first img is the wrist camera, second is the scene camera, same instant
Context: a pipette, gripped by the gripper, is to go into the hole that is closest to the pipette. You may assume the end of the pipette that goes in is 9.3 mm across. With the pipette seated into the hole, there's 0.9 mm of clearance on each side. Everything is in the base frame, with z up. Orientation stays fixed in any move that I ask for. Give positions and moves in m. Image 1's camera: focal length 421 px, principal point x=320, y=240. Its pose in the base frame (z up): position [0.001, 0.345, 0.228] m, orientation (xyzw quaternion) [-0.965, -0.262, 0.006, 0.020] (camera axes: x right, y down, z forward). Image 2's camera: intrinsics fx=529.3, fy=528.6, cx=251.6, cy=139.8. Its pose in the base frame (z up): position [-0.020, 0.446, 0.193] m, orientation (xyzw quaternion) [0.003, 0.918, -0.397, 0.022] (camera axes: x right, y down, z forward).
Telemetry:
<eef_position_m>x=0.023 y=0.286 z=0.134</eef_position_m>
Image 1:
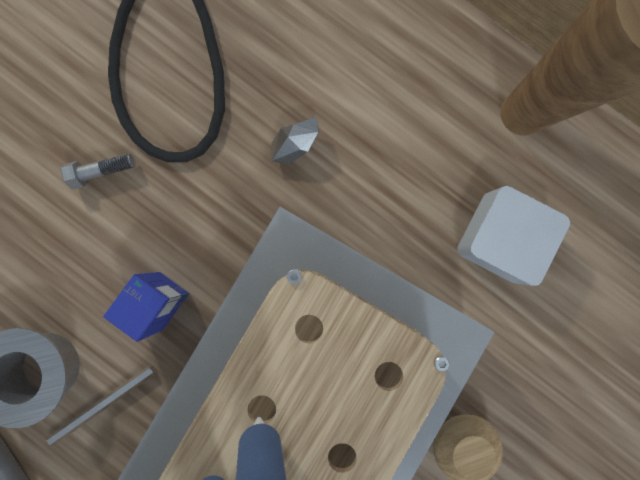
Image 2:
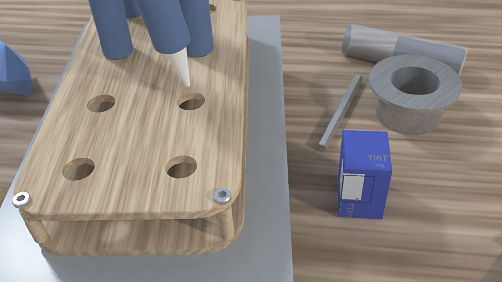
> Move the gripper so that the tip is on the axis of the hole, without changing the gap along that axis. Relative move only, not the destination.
x=0.000 y=0.001 z=0.000
